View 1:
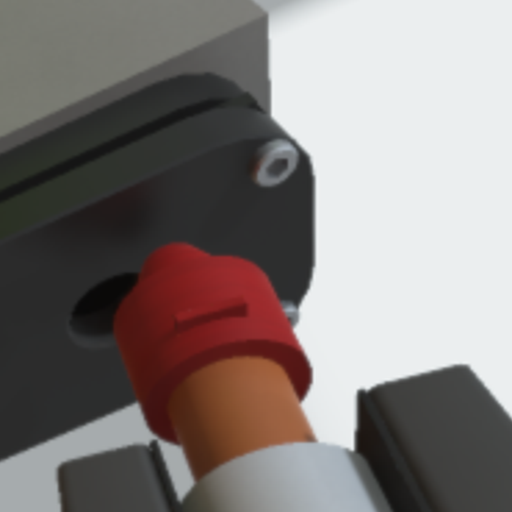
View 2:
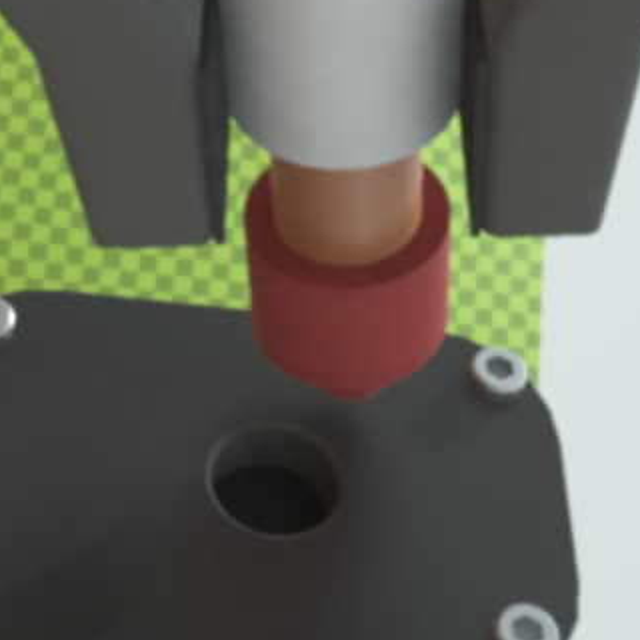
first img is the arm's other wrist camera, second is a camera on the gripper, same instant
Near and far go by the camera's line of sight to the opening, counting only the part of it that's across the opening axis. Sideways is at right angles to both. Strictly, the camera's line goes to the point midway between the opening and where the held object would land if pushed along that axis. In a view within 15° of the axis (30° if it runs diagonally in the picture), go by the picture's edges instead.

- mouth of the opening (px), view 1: x=114, y=311
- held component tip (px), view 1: x=170, y=264
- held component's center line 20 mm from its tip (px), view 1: x=228, y=400
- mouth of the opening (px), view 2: x=276, y=477
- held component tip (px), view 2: x=351, y=372
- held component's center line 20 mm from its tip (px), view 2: x=347, y=206
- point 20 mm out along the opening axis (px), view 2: x=317, y=318
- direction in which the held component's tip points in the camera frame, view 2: [0.01, 0.76, 0.65]
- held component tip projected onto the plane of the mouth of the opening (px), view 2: x=342, y=402
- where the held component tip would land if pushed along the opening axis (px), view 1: x=152, y=242
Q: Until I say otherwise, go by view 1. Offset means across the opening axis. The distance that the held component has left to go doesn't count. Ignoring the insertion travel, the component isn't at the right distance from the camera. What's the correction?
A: Move it farther from the camera.
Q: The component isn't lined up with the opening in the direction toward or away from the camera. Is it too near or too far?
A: Too near
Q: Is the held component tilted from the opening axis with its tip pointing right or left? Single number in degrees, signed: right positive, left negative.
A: 11
